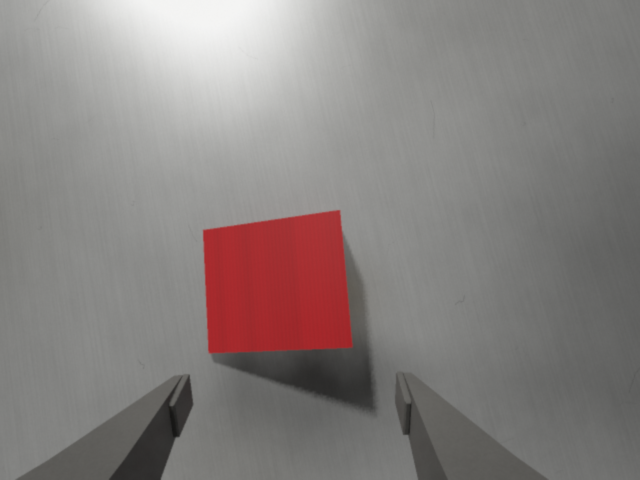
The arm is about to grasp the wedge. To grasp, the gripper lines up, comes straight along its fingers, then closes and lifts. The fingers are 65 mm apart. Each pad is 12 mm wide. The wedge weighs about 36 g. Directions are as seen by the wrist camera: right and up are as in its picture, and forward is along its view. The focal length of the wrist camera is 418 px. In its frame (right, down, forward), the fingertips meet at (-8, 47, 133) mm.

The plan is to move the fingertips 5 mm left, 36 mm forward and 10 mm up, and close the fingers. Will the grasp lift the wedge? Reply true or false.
false
